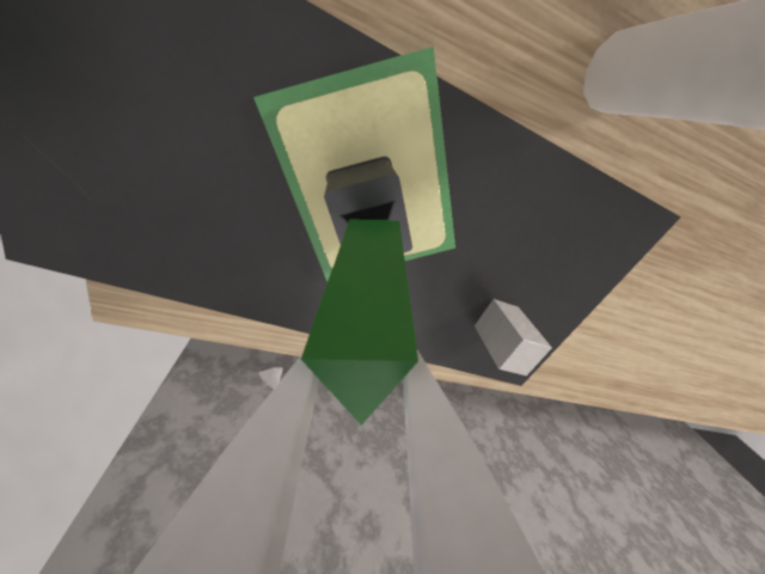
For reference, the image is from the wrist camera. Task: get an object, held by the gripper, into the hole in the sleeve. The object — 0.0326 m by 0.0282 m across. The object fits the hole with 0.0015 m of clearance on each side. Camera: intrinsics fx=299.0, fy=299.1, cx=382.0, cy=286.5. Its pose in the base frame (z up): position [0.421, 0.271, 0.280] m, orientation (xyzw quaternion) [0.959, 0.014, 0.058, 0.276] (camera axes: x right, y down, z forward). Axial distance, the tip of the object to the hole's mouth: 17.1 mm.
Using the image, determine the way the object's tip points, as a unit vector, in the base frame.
[0.12, -0.04, -0.99]

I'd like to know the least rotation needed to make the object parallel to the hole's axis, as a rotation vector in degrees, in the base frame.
[2, 7, 0]

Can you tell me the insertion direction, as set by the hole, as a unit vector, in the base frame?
[0.00, 0.00, -1.00]

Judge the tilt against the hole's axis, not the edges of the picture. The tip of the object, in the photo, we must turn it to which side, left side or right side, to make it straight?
left

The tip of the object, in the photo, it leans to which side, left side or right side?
right

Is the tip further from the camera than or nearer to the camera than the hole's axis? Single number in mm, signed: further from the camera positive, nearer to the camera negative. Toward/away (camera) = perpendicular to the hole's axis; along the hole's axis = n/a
1

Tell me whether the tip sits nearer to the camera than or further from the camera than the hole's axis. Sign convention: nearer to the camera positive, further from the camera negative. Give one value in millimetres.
-1

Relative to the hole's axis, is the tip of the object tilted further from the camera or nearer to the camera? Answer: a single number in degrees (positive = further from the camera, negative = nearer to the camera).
4

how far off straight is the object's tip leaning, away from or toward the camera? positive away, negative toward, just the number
+4°

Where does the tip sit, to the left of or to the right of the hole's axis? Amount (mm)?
1 mm right

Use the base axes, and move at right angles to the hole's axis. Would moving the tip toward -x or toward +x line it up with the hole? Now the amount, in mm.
1 mm -x

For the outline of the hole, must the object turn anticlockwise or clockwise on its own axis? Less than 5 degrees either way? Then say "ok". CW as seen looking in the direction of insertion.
anticlockwise

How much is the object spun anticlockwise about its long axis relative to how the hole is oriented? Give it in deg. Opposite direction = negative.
-14
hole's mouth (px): [371, 223]
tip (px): [374, 233]
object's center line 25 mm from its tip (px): [373, 248]
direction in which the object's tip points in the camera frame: [0.01, -0.50, 0.87]
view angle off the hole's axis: 21 degrees
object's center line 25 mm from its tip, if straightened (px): [377, 250]
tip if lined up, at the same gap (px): [373, 232]
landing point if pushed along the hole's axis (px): [372, 224]
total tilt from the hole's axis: 7 degrees
